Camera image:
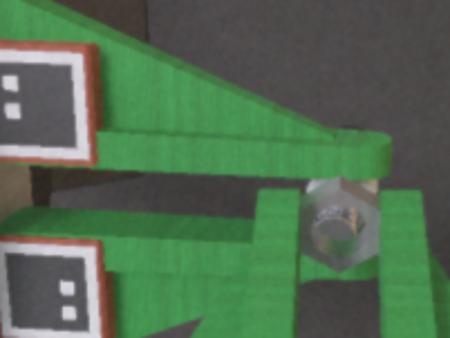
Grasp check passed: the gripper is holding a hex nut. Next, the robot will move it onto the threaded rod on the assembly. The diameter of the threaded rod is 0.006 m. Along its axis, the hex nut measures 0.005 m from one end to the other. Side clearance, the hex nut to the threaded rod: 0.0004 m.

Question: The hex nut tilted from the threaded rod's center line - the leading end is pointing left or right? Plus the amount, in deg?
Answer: 4° left

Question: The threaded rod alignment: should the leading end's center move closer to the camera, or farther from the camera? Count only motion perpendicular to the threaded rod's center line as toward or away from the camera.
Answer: Farther

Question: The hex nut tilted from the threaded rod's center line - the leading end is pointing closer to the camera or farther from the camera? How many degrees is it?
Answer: 3° closer

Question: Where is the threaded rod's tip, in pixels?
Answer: [334, 237]

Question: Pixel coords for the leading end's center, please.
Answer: [340, 215]

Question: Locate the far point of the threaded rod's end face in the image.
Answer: [330, 257]

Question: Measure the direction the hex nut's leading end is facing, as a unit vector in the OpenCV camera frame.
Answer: [-0.06, -0.33, 0.94]

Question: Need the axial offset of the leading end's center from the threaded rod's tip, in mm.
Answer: 5

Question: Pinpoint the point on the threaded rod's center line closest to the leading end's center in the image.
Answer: [331, 250]

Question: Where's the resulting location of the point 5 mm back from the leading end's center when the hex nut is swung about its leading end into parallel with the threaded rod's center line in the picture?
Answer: [337, 229]
